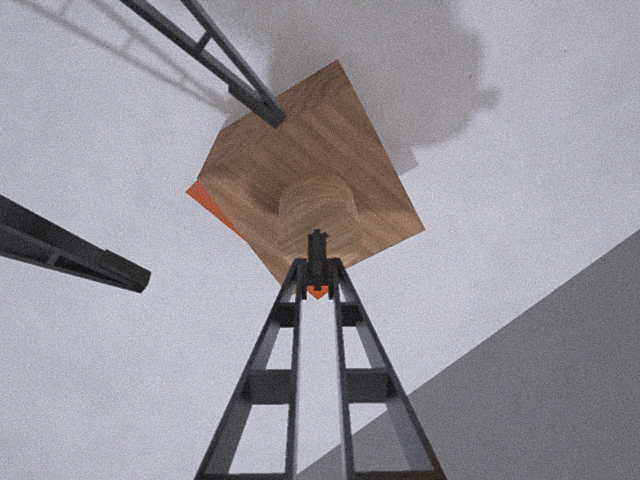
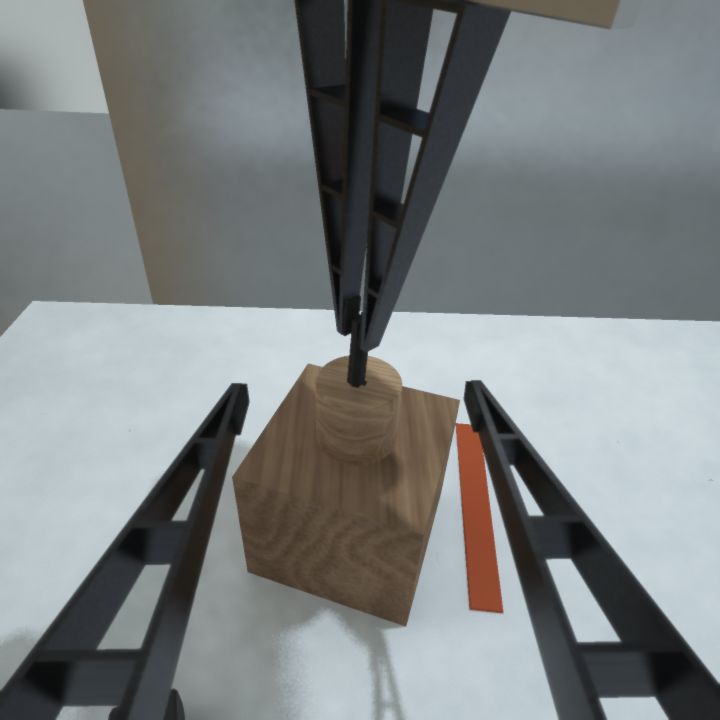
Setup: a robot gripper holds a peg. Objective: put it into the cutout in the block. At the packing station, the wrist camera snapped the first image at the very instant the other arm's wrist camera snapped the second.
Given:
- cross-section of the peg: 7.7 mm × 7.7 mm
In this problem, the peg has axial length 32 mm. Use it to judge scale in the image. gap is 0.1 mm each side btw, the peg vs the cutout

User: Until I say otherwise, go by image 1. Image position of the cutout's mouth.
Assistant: (319, 238)
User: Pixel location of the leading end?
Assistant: (316, 236)
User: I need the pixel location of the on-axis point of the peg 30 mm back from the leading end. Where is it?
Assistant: (317, 279)
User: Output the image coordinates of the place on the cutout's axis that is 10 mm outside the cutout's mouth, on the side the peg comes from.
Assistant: (321, 250)
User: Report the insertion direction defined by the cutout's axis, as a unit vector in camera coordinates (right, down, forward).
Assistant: [-0.05, -0.52, 0.85]
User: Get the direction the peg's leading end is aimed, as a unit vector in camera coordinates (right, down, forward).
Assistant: [-0.01, -0.54, 0.84]
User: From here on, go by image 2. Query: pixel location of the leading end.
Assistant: (355, 380)
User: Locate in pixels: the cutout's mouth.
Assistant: (357, 381)
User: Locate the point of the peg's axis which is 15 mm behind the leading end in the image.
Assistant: (358, 353)
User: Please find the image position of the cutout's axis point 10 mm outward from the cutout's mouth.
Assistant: (358, 363)
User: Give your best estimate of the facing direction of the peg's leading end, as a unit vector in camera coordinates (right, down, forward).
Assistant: [-0.08, 0.78, 0.62]
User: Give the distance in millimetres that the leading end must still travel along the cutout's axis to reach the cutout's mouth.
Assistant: 2.9 mm
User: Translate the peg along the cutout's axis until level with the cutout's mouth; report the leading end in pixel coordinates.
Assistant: (355, 385)
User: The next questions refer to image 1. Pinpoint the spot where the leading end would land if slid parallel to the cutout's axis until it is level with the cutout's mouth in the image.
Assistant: (316, 233)
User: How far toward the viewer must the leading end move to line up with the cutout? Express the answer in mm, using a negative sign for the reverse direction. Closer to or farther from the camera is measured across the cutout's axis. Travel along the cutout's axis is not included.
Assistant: -2.6
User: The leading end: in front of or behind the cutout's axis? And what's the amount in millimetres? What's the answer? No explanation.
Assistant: In front, 2.6 mm
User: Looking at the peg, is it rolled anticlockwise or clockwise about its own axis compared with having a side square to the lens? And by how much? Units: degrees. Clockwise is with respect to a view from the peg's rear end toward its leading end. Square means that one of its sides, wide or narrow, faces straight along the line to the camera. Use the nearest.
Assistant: 0 degrees
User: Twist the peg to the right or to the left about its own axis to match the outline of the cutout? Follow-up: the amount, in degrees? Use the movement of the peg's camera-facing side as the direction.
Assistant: Left, 29 degrees
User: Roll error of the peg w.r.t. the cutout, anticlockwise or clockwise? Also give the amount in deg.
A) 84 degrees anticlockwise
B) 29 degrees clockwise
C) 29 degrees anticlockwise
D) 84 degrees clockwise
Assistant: B
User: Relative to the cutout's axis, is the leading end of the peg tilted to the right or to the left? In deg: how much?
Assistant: Right, 2 degrees
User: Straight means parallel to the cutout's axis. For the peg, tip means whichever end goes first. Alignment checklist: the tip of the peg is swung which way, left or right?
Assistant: right
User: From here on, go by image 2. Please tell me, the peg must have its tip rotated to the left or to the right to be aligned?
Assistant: To the right.
